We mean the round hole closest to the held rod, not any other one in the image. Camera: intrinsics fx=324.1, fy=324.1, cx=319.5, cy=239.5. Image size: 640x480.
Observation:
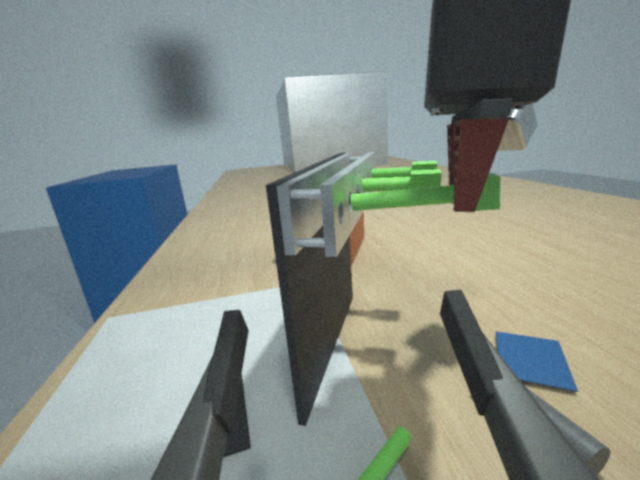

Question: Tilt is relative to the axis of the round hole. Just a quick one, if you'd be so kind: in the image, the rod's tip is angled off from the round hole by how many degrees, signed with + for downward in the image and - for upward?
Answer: +3.9°
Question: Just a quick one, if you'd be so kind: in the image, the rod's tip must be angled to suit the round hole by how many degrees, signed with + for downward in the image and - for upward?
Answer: -3.9°
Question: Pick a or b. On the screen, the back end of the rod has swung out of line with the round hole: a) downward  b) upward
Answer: b
